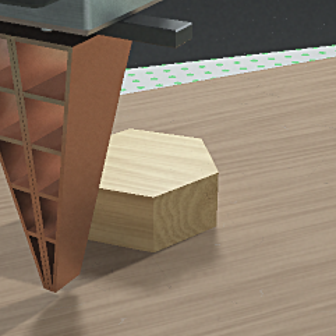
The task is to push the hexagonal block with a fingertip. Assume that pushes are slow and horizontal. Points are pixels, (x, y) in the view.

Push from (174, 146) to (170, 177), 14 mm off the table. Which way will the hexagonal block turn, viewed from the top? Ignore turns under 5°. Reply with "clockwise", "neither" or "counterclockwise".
clockwise
